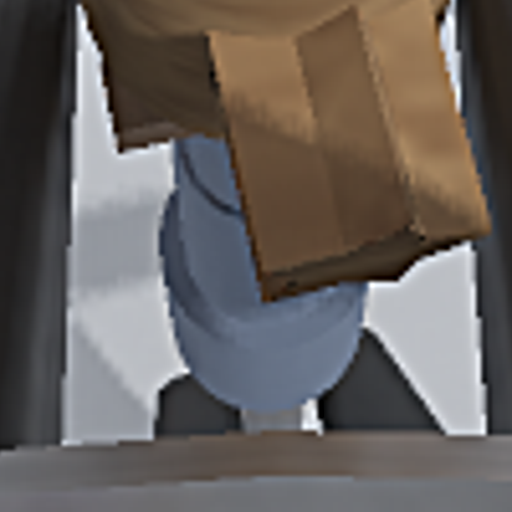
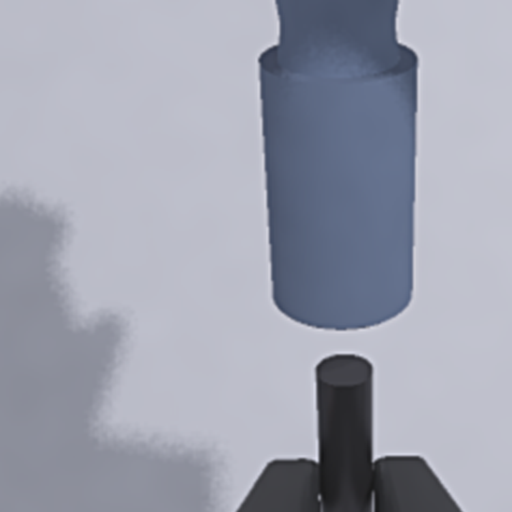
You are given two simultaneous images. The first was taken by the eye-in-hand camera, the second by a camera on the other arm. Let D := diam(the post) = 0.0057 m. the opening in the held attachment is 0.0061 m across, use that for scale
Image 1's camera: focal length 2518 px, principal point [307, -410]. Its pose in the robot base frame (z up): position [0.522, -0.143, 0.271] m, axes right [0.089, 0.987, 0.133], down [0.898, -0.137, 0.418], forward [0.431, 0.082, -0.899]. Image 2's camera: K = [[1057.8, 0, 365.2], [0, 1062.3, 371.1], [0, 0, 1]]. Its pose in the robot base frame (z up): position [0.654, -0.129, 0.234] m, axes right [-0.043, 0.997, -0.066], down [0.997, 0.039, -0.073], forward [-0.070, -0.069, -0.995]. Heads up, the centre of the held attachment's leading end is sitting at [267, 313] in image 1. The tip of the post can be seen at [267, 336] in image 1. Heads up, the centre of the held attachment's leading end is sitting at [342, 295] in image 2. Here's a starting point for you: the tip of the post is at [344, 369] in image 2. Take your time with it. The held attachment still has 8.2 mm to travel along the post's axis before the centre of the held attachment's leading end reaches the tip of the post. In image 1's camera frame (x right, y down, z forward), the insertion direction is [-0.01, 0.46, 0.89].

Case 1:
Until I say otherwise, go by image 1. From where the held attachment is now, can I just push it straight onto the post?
Yes. It's lined up and straight, so slide it straight on.
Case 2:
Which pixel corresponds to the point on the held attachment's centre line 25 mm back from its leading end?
[266, 228]
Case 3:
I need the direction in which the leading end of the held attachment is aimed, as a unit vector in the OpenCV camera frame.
[-0.01, 0.46, 0.89]
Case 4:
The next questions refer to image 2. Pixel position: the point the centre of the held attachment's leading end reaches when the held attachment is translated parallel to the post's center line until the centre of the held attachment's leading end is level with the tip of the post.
[344, 369]
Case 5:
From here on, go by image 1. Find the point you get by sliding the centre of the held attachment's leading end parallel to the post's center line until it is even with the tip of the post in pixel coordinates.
[267, 337]
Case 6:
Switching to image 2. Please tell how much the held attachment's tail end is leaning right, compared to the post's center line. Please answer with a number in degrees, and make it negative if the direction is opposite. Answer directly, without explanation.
0
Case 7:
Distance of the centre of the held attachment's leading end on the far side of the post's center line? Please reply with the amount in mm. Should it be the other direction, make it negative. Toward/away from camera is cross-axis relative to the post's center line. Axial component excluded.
0.0
